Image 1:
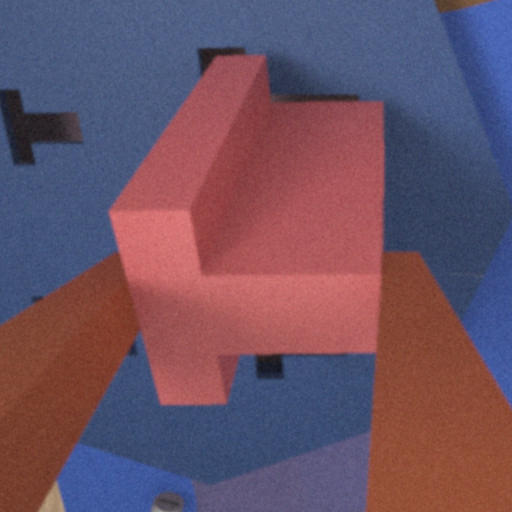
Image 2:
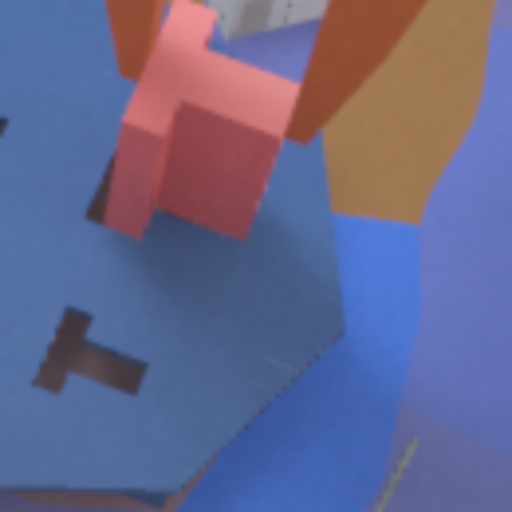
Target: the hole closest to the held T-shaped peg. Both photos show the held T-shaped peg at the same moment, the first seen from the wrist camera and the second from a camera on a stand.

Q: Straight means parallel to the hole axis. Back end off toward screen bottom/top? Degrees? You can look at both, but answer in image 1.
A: Toward screen bottom, 10°
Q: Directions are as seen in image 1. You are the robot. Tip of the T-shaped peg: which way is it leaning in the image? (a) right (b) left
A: b
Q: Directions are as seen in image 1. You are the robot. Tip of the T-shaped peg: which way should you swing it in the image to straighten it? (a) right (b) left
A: a
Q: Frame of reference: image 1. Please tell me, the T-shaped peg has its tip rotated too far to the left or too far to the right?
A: Too far to the left.
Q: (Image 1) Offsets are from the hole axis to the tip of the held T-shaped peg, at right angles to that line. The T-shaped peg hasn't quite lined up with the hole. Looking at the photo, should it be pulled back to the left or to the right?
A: It should be pulled back to the left.
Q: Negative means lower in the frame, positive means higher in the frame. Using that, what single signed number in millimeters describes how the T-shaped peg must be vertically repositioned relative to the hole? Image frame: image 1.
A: +1 mm
